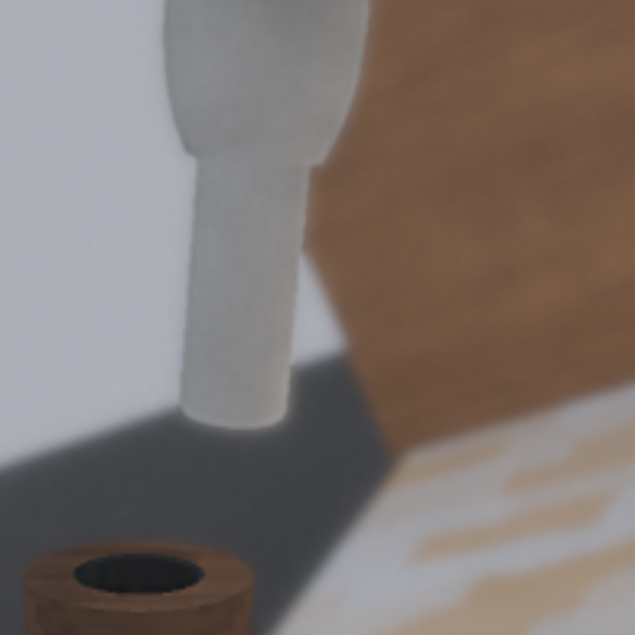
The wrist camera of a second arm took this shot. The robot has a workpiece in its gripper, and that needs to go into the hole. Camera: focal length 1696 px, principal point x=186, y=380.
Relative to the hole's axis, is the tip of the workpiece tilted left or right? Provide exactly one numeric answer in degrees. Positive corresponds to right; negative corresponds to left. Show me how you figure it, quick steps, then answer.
Tip at x=232, y=411
20 mm back along its center line: x=258, y=98
If it were straight, that would be at x=237, y=93
The difference has a component of 20.1 px right
At about 16.46 px/mm, that's 20.1 / 16.46 = 1.2 mm
Its rear end leans asin(1.2 / 20) = 3° that way, so its tip points left
=> -3
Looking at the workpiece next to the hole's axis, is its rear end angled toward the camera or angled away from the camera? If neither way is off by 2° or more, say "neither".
Toward
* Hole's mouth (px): x=138, y=573
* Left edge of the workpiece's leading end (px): x=177, y=408
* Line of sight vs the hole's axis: 72°
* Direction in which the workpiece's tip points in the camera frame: [-0.07, 0.95, 0.31]
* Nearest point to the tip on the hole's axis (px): x=139, y=412
